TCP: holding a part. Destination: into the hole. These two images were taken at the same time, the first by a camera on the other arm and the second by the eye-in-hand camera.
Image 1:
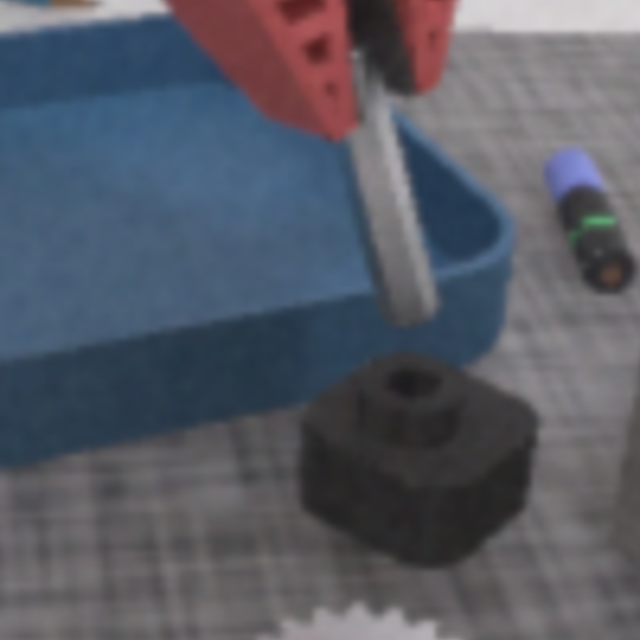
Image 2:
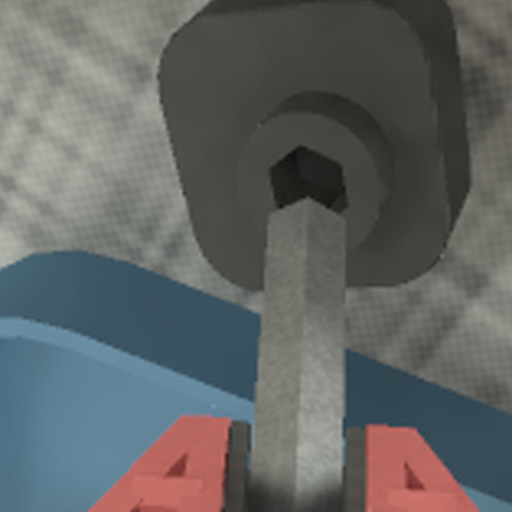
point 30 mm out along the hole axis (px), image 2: (222, 316)
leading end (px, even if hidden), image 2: (306, 232)
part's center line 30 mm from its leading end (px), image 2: (297, 454)
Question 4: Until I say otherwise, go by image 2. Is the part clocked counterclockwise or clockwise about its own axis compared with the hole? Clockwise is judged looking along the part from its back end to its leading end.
clockwise
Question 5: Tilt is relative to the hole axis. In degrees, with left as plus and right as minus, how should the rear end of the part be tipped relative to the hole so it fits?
+12°
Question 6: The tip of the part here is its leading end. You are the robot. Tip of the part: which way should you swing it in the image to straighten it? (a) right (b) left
a
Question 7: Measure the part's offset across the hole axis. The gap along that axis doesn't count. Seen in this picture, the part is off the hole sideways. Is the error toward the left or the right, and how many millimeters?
Toward the right, 3 mm
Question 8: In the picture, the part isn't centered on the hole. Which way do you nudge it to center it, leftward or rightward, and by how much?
Leftward, 3 mm
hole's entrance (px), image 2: (308, 188)
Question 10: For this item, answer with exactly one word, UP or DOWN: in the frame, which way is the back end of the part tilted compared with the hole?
DOWN
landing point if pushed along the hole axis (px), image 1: (402, 393)
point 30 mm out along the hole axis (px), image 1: (432, 203)
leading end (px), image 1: (410, 314)
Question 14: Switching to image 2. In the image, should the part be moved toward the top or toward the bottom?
Bottom
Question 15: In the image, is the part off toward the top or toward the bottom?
Top
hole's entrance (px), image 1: (413, 382)
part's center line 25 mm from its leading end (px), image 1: (369, 160)
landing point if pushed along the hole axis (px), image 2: (339, 180)
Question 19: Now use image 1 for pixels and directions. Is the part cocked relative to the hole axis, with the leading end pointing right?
yes
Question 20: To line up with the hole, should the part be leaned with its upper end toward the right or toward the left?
Its upper end should be leaned toward the right.
